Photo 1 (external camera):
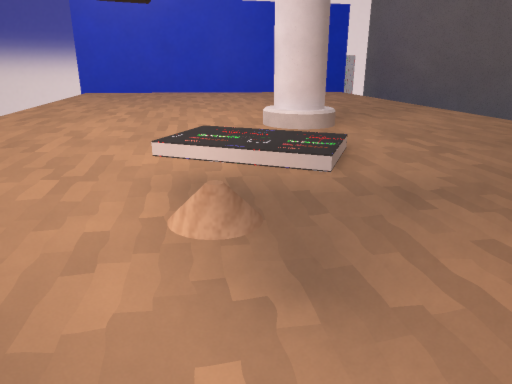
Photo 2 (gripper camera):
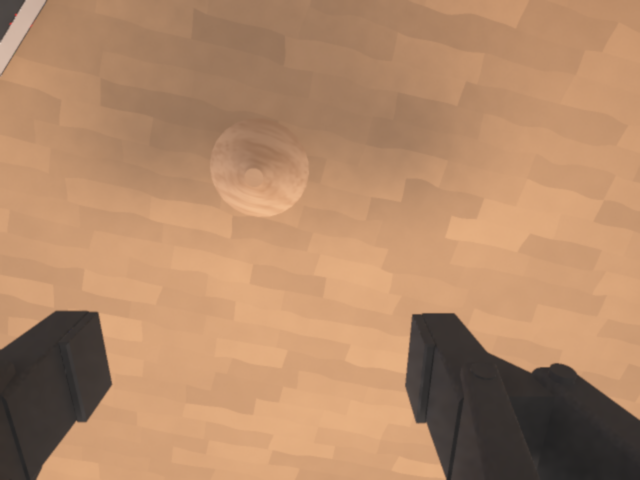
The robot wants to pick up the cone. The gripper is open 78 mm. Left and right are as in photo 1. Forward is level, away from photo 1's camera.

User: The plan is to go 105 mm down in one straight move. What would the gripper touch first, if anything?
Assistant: The table
